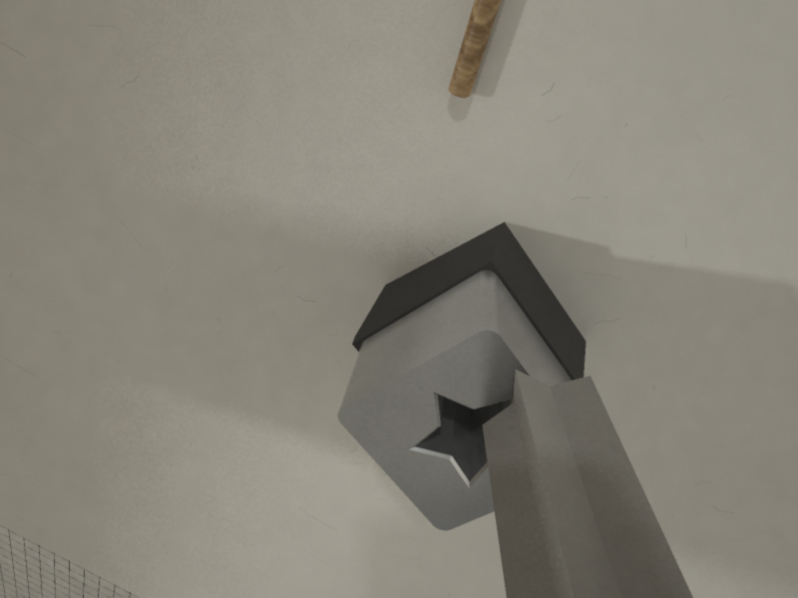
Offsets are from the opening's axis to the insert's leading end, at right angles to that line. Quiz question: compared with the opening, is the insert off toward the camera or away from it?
Toward it
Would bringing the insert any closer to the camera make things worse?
Yes
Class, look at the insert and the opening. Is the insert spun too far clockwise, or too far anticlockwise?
clockwise
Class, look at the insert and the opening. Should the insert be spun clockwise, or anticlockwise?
anticlockwise
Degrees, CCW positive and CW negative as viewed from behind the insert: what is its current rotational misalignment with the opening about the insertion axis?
-5°
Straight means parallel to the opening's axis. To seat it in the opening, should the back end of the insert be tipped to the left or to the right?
left
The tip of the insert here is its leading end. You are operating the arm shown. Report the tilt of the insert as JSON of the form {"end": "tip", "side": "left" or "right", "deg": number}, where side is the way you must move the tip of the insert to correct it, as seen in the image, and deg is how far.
{"end": "tip", "side": "right", "deg": 5}
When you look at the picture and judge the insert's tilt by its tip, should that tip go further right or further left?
The tip should go further right.
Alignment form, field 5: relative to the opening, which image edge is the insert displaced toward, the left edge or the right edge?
Right edge
